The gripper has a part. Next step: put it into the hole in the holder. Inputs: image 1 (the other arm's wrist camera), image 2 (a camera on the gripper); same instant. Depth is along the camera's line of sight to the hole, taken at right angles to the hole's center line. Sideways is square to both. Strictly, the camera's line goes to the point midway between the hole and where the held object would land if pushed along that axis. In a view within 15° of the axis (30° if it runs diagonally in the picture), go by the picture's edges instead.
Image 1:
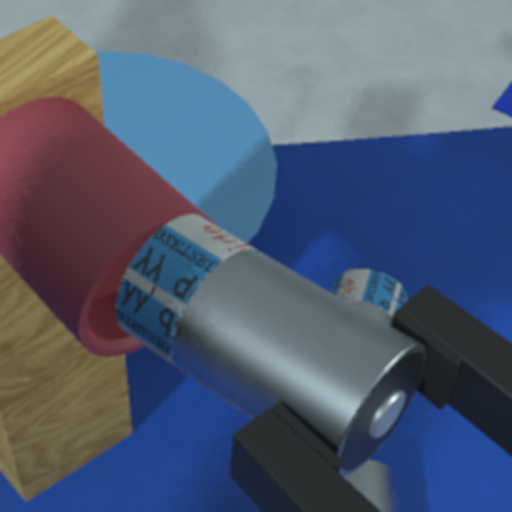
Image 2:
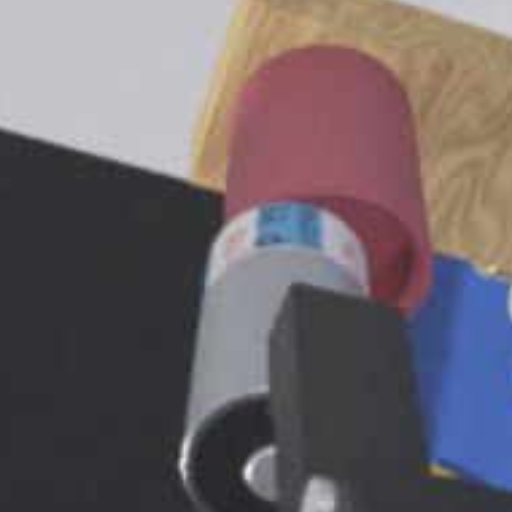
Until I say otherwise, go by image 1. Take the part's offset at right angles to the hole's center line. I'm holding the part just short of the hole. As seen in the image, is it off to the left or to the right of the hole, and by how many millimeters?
To the right, 3 mm
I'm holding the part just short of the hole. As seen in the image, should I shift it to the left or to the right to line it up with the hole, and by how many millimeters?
To the left, 3 mm
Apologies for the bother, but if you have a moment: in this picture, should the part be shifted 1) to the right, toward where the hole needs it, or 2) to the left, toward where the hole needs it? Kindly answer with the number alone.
2
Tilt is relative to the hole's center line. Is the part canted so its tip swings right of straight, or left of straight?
Left
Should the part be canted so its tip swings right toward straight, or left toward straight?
Right
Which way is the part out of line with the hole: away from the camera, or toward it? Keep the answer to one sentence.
It is out of line toward the camera.
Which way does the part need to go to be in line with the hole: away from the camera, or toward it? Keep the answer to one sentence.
It needs to go away from the camera.
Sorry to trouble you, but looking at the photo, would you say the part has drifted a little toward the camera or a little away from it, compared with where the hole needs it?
toward
